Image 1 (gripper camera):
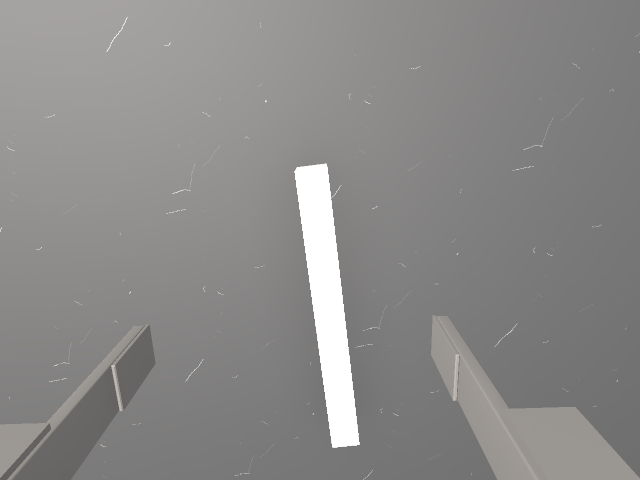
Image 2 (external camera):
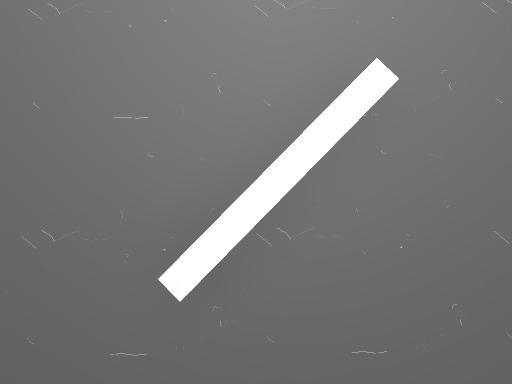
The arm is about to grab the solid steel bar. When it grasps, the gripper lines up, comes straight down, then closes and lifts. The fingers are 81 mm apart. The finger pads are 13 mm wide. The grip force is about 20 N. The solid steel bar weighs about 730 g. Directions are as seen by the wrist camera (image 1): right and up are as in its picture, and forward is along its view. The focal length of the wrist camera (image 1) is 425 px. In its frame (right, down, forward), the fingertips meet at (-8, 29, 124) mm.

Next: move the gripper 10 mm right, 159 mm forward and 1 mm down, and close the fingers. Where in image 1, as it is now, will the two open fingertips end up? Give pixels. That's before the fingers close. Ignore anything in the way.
(261, 286) and (383, 282)

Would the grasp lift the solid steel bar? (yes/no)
yes

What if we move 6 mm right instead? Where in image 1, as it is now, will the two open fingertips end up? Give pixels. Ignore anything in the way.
(171, 344) and (450, 335)

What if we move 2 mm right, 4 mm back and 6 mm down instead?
(156, 368) and (443, 359)

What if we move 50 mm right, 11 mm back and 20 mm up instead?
(323, 280) and (630, 270)

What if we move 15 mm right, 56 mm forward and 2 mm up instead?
(239, 307) and (431, 300)

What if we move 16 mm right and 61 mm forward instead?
(245, 309) and (431, 303)

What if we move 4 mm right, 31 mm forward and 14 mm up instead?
(196, 284) and (419, 276)

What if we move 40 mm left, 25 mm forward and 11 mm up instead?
(68, 296) and (299, 288)

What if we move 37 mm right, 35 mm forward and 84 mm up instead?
(289, 96) and (507, 88)
